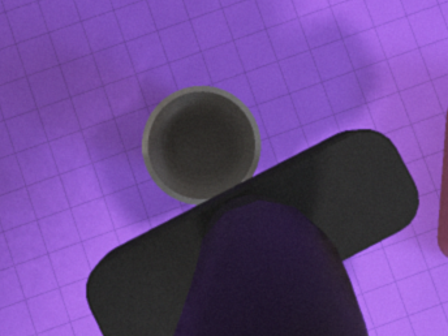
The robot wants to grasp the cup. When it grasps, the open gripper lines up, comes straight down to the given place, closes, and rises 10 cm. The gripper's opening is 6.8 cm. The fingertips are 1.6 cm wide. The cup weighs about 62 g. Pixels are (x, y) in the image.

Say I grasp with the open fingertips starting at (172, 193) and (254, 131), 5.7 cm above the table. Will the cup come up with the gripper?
No
